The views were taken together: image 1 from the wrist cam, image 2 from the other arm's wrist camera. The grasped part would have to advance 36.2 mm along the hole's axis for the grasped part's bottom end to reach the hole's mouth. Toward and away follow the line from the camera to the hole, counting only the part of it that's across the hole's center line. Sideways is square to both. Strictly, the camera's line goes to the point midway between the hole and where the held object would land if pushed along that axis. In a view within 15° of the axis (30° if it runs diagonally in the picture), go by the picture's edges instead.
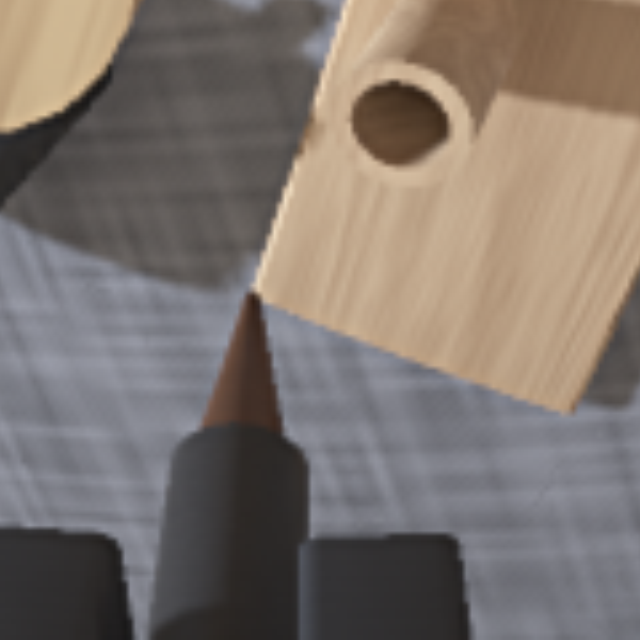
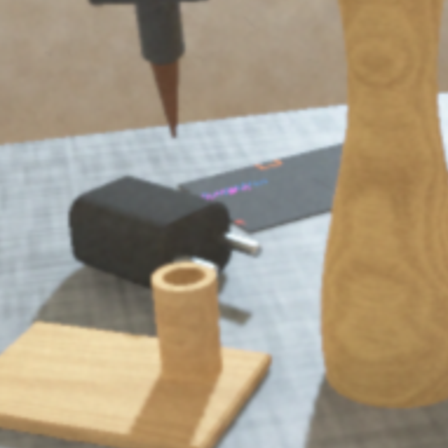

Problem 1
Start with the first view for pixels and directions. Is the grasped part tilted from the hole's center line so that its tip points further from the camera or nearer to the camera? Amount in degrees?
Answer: further, 9°
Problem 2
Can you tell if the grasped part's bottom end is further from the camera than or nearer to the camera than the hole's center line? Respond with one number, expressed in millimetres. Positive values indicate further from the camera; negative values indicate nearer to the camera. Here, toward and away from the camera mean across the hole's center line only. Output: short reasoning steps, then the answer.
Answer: The first view: tip at (252, 297), hole at (400, 125)
The second view: tip at (174, 136), hole at (184, 276)
Let g be the gap along the axis, d the offset away from the first view's camera, and s the offset to the right in the first view
s ≈ -3.3 mm
In the first view it looks 20.7 mm out along the axis: 0.53 g + 0.85 d + 0.02 s = 20.7
In the second view it looks 34.3 mm out along the axis: 0.91 g + 0.25 d - 0.34 s = 34.3
Solving: g = 35.9 mm, d = 2.0 mm
Answer: 2.0
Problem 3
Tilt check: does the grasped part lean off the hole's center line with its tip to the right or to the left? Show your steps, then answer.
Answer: Tip at (252, 297)
30 mm back along its center line: (236, 516)
If it were straight, that would be at (111, 502)
The difference has a component of 111.1 px to the right
At about 13.88 px/mm, that's 111.1 / 13.88 = 8.0 mm
Its back end leans asin(8.0 / 30) = 15° that way, so its tip points to the left
Answer: left
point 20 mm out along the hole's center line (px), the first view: (346, 216)
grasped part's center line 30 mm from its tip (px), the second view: (160, 32)
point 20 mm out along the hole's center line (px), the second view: (177, 203)
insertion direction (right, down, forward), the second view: [0.07, 0.92, 0.38]
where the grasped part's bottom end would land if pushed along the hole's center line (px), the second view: (185, 270)
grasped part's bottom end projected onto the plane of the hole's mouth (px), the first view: (367, 121)
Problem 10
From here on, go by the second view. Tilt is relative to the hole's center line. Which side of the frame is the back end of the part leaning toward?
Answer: Left
